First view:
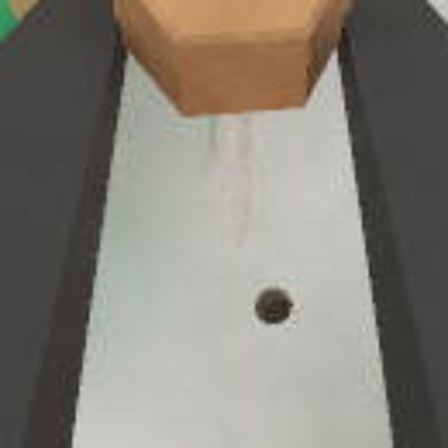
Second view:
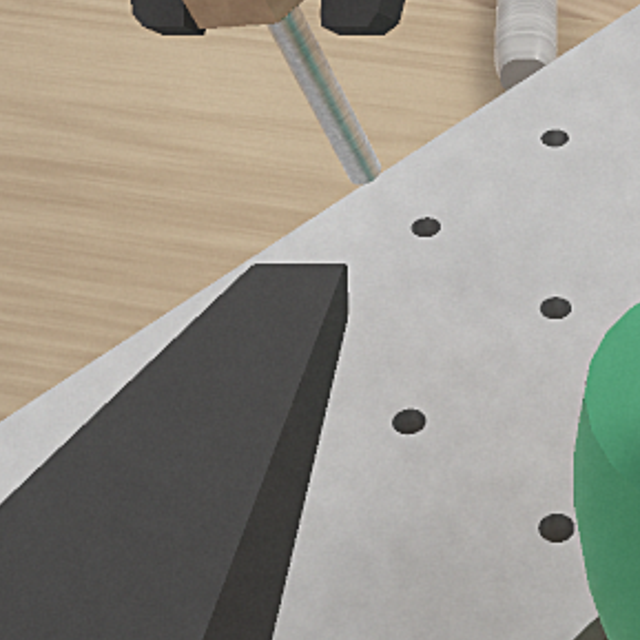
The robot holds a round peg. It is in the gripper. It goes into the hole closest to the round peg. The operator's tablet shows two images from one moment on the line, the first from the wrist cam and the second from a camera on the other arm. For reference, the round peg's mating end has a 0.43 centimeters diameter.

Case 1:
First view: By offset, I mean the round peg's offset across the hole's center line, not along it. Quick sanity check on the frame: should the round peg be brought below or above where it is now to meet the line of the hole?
Above

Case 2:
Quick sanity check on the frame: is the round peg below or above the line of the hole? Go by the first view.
Below

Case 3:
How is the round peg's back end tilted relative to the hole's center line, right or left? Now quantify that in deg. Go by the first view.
Right, 11°

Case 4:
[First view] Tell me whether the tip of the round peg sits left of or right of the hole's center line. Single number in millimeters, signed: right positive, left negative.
+3

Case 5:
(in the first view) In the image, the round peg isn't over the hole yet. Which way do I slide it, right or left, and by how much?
Left, 3 mm

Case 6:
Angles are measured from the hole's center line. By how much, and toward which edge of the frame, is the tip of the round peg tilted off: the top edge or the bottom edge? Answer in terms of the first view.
11° toward the bottom edge

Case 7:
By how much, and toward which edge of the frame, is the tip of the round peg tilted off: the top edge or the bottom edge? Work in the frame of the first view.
11° toward the bottom edge

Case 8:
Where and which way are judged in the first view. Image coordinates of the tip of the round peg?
(233, 224)

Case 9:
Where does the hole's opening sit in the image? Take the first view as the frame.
(273, 306)

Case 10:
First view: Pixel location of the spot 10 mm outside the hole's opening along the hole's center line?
(259, 285)

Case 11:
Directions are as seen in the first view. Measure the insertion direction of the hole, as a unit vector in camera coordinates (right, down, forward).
[0.20, 0.44, 0.87]

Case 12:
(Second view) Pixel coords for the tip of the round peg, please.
(365, 171)

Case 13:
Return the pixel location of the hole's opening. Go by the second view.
(409, 421)

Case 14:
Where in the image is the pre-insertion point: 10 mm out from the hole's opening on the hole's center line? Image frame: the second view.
(403, 372)

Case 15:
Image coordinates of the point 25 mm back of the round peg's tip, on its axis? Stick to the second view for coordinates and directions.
(286, 22)

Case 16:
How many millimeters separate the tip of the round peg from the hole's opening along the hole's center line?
42 mm

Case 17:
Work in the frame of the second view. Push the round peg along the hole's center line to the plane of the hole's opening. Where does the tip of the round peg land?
(394, 403)

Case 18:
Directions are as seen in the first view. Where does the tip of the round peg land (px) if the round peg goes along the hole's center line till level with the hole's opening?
(299, 323)

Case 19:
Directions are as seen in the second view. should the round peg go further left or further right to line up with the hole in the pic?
further right

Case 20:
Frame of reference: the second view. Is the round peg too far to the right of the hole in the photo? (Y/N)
N

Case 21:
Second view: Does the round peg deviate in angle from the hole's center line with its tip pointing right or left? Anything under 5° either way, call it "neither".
Right
